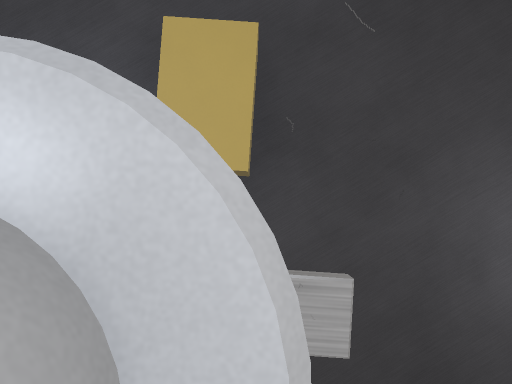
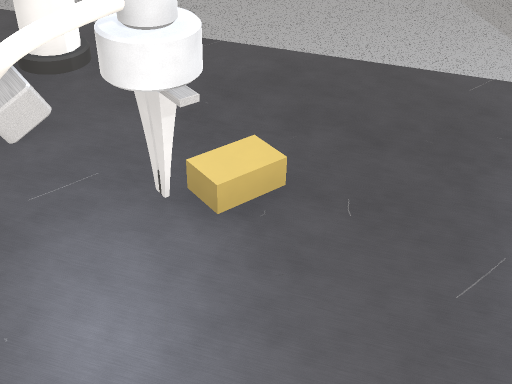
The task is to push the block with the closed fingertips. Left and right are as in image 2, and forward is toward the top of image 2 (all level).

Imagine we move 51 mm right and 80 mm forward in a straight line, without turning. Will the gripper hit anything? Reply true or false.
true
